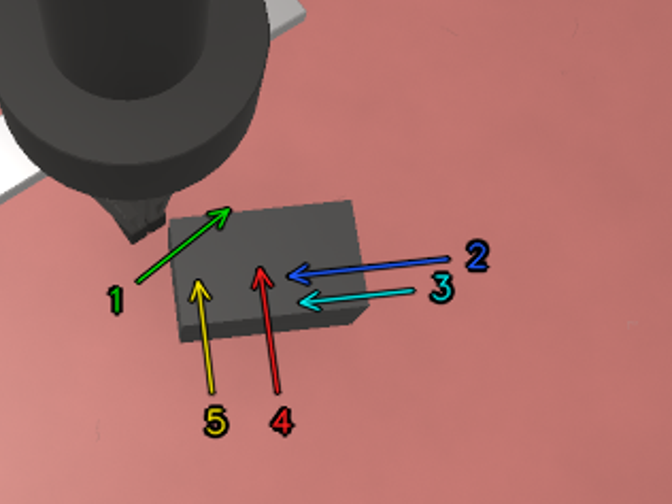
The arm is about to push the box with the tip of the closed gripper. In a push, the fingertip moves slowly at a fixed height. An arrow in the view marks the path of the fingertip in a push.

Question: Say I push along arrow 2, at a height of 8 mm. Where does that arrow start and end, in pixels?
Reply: From [447, 259] to [290, 276]

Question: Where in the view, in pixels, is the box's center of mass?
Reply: [263, 273]

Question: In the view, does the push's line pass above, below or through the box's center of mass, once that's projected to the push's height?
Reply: Through it

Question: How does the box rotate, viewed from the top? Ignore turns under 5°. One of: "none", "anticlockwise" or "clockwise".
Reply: none
